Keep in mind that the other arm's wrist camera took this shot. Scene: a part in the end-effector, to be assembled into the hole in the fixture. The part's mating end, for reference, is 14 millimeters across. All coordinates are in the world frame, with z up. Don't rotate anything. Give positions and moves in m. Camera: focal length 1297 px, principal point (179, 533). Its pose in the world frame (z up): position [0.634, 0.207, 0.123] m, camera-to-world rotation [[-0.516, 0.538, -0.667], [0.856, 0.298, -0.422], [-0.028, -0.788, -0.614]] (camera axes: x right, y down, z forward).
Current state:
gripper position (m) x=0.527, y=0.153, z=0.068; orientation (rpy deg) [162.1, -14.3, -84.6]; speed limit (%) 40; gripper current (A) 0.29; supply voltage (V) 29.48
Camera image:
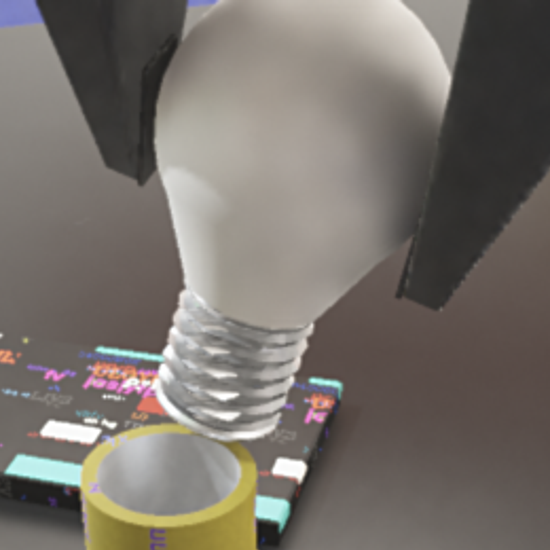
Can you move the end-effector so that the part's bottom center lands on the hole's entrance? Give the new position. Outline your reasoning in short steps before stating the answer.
Now at x=0.527, y=0.153, z=0.068
Move by x=0.011, y=0.000, z=-0.002
x: 0.527 + 0.011 = 0.538
y: 0.153 + 0.000 = 0.153
z: 0.068 - 0.002 = 0.066
Answer: x=0.538, y=0.153, z=0.066
